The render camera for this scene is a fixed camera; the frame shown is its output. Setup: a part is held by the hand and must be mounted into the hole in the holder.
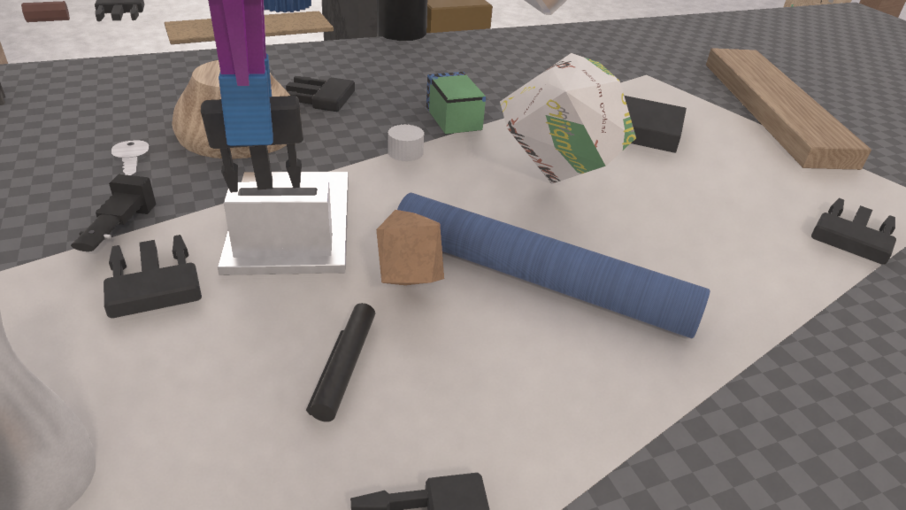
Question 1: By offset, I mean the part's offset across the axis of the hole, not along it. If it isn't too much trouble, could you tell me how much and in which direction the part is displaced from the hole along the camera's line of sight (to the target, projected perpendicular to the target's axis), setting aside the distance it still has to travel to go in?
1.6 mm toward the camera
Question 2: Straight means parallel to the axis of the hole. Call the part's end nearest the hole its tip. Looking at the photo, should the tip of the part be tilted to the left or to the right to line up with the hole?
To the left.
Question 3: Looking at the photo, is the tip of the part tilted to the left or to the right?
To the right.
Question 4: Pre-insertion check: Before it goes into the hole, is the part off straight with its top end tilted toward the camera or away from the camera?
Its top end is tilted 9° toward the camera.
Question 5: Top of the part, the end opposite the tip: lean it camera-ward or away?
Away
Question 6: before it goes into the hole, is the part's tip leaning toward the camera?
no
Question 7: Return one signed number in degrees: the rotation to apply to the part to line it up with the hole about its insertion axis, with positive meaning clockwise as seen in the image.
6
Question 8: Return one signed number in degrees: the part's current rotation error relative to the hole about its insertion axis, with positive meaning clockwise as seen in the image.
-6
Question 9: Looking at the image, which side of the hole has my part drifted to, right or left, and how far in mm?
Left, 4.8 mm
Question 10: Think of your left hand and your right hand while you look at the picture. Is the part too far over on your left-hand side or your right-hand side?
It's too far over on the left-hand side.
